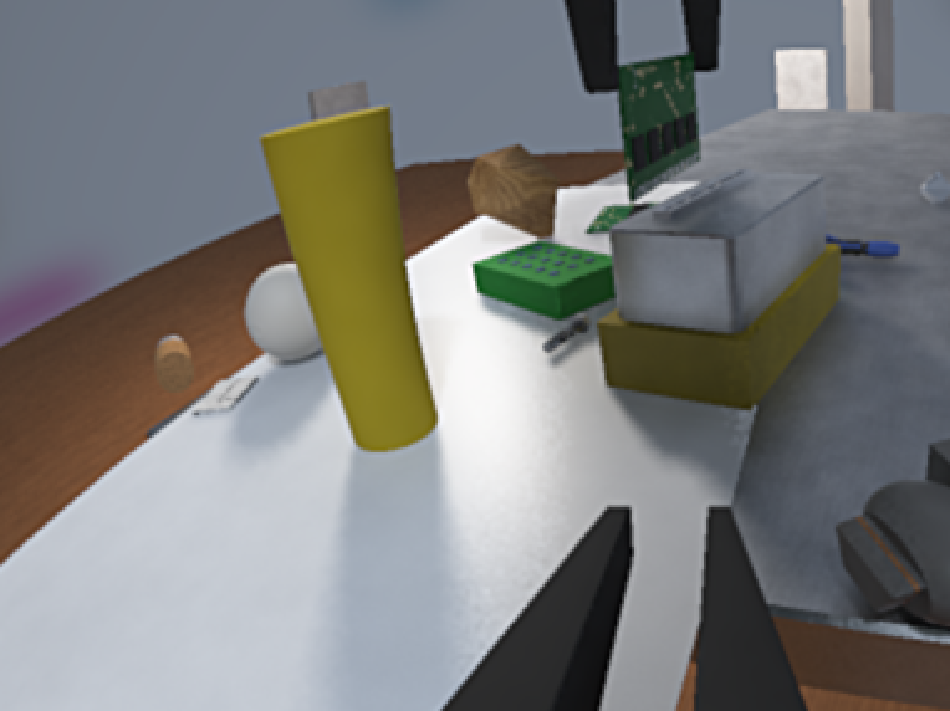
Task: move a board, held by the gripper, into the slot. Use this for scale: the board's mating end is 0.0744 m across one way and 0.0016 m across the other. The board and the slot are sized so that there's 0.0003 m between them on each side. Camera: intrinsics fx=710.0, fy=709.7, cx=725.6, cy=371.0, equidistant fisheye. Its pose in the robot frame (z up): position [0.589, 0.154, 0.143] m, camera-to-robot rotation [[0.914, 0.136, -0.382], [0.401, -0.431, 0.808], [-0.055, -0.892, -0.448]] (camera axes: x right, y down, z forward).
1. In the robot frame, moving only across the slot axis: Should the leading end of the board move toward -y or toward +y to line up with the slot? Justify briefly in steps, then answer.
Move to the right ≈ 15.3 mm, along [0.89, 0.46, 0.00]
Move away from the viewer ≈ 17.1 mm, along [-0.46, 0.89, 0.00]
y: 15.3 × 0.46 + 17.1 × 0.89 = 22.3 mm
Answer: +y
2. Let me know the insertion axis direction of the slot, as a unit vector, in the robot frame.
[0.00, 0.00, -1.00]
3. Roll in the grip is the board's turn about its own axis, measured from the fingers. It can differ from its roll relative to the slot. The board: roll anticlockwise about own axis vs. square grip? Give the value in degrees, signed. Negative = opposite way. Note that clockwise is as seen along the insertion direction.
+8
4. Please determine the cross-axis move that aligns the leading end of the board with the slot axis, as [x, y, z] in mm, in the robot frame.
[5.7, 22.2, 0.0]
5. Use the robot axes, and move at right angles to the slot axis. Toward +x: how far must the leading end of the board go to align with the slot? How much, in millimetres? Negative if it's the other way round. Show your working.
Move to the right ≈ 15.3 mm, along [0.89, 0.46, 0.00]
Move away from the viewer ≈ 17.1 mm, along [-0.46, 0.89, 0.00]
x: 15.3 × 0.89 + 17.1 × -0.46 = 5.8 mm
Answer: +5.8
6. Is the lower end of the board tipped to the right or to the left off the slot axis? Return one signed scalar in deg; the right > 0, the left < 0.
+1
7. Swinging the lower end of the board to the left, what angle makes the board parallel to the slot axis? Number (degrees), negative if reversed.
+1
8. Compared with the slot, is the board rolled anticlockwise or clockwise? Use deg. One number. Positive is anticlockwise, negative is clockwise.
+8
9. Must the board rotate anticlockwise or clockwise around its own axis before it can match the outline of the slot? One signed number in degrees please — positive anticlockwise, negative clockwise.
-8
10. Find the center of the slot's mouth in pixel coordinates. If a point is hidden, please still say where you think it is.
x=708, y=187
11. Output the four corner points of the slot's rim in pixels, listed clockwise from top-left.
x=664, y=208, x=740, y=171, x=744, y=171, x=669, y=208
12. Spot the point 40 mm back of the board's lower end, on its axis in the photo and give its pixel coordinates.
x=660, y=75
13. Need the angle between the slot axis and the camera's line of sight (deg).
78 degrees
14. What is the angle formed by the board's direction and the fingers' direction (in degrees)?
0 degrees
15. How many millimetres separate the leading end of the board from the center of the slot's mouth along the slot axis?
8.3 mm
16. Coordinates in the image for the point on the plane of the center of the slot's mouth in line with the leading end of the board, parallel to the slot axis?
x=670, y=199
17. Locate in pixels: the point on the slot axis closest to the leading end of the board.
x=707, y=167
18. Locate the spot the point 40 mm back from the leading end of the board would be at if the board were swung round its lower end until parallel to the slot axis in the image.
x=661, y=75
